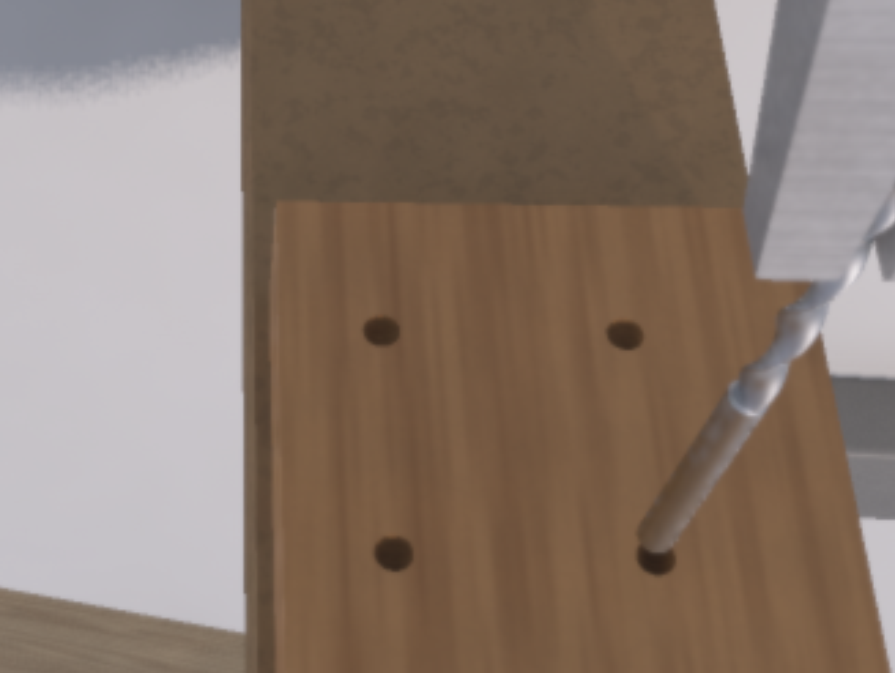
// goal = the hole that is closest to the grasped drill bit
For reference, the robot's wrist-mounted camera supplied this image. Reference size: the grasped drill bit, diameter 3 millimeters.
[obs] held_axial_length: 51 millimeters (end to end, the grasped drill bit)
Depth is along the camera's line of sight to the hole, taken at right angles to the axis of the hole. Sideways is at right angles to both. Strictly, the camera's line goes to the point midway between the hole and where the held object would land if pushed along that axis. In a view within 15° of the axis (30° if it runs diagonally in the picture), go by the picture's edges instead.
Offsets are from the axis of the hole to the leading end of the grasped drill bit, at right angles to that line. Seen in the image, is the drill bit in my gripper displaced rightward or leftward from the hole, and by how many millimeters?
Leftward, 0.7 mm
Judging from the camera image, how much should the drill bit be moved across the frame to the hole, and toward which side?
0.7 mm toward the right
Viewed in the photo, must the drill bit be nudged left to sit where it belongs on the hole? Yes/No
No
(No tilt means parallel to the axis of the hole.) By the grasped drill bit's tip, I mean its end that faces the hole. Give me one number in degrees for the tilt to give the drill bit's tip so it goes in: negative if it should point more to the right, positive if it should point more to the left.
-5°
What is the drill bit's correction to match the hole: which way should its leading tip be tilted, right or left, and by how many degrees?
Right, 5 degrees
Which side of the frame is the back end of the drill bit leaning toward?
Right
